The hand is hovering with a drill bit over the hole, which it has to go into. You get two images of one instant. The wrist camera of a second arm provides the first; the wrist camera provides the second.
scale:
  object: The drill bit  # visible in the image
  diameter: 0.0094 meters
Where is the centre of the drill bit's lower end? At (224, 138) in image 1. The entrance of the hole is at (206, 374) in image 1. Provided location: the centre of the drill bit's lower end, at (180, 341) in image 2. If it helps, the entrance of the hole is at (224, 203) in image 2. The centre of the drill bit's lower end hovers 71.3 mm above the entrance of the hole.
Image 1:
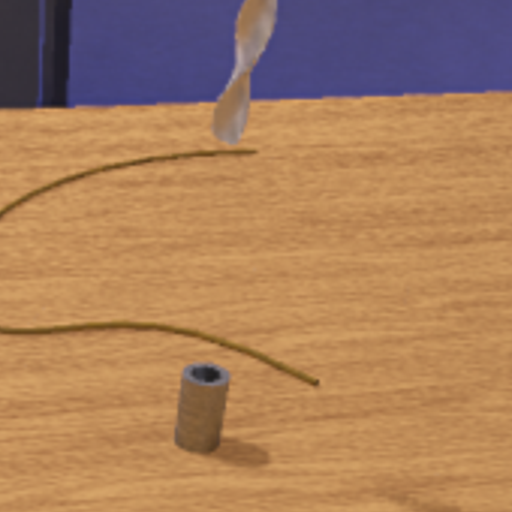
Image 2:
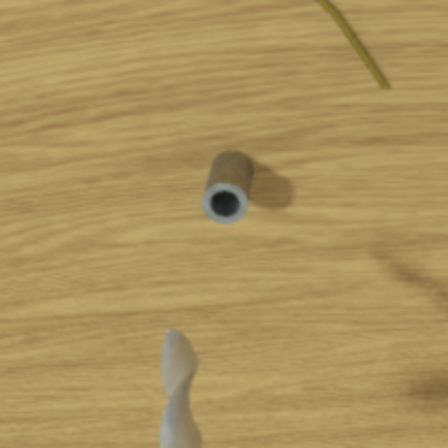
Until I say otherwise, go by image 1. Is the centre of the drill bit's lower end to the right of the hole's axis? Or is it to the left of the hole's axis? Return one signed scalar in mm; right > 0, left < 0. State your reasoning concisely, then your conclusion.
Leading end at (224, 138), hole at (206, 374)
Gap along the axis ≈ 71.3 mm
Pushed straight in, it lands at (192, 371)
Its miss has a component of 13.8 px left
Scale that way ≈ 3.23 px/mm
Offset = 13.8 / 3.23 = 4.3 mm
=> -4.3
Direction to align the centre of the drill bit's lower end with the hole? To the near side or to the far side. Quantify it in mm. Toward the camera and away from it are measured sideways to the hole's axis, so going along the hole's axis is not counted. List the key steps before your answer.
Image 1: leading end at (224, 138), hole at (206, 374)
Image 2: leading end at (180, 341), hole at (224, 203)
Let g be the gap along the axis, d the offset away from image 1's camera, and s the offset to the right in image 1
s ≈ -4.3 mm
In image 1 it looks 62.8 mm out along the axis: 0.88 g + 0.48 d = 62.8
In image 2 it looks 34.2 mm out along the axis: 0.49 g - 0.87 d + 0.06 s = 34.2
Solving: g = 71.1 mm, d = 0.4 mm
=> 0.4 mm to the near side
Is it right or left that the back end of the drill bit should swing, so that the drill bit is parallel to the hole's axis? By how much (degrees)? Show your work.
Leading end at (224, 138)
30 mm back along its center line: (256, 19)
If it were straight, that would be at (240, 16)
The difference has a component of 16.1 px right
At about 4.01 px/mm, that's 16.1 / 4.01 = 4.0 mm
Its back end leans asin(4.0 / 30) = 8° that way, so its leading end points left
=> 8° left
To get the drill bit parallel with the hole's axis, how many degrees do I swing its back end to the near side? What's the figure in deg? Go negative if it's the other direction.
0
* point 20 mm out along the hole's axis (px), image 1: (214, 315)
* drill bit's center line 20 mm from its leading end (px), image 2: (180, 401)
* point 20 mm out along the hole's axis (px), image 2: (217, 236)
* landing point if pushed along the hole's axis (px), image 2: (212, 198)
